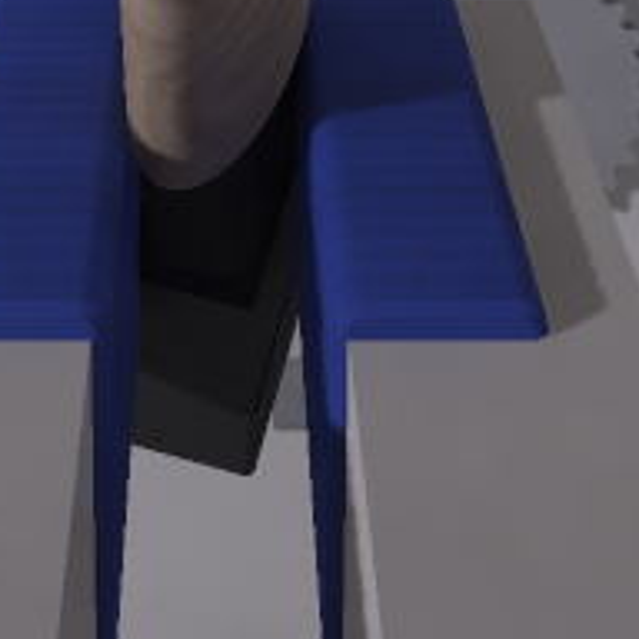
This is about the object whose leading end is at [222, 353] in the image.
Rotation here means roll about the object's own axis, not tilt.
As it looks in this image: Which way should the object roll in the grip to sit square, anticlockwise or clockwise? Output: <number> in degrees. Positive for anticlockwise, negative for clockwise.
16

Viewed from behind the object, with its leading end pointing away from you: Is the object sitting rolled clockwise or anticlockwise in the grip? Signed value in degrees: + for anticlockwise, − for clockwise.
-16
